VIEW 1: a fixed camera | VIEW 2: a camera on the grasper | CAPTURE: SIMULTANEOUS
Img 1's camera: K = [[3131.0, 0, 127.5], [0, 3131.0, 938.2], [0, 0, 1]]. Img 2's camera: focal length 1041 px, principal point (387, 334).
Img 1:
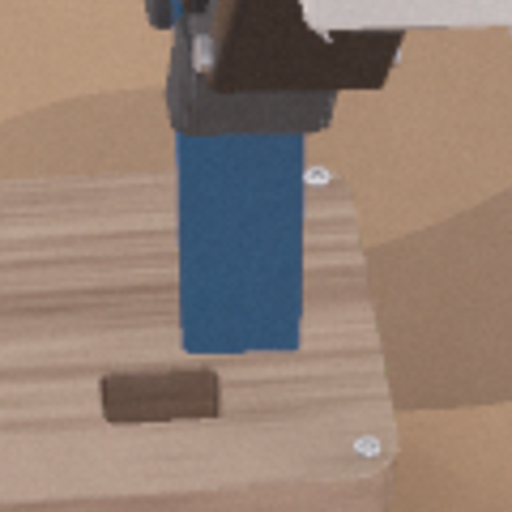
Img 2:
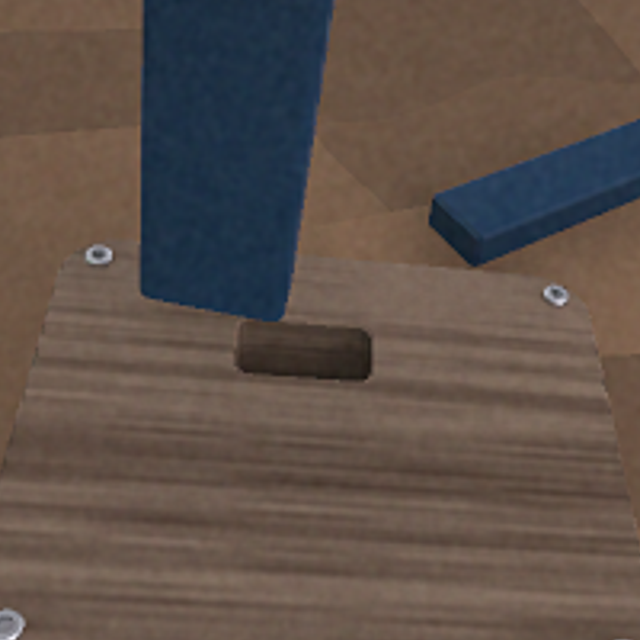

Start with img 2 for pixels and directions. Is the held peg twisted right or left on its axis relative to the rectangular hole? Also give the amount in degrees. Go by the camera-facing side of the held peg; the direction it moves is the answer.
left, 7°

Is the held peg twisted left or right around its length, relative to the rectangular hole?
left

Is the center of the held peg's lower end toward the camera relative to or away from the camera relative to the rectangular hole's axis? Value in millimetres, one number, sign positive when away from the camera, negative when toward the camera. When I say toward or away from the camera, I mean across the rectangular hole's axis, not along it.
-1

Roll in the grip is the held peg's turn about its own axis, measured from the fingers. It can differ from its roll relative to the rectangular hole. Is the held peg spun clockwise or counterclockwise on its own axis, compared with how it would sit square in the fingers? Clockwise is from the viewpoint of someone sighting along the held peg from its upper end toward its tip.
clockwise

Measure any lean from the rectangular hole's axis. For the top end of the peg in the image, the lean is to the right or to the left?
right

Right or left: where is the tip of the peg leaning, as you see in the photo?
left

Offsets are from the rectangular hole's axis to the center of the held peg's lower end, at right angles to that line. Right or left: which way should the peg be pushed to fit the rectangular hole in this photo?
It should be pushed to the right.
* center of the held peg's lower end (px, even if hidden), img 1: (240, 333)
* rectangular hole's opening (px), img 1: (162, 395)
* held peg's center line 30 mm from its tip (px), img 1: (240, 195)
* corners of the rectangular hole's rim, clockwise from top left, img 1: (99, 375), (218, 366), (225, 415), (105, 424)
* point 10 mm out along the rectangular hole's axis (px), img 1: (163, 352)
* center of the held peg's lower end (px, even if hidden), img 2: (217, 290)
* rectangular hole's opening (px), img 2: (304, 347)
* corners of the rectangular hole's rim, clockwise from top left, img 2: (239, 316), (370, 326), (371, 380), (233, 370)
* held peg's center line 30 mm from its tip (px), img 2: (232, 99)
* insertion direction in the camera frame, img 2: [-0.14, 0.69, 0.71]
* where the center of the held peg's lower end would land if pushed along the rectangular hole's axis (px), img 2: (215, 348)
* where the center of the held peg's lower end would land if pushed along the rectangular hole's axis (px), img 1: (238, 383)
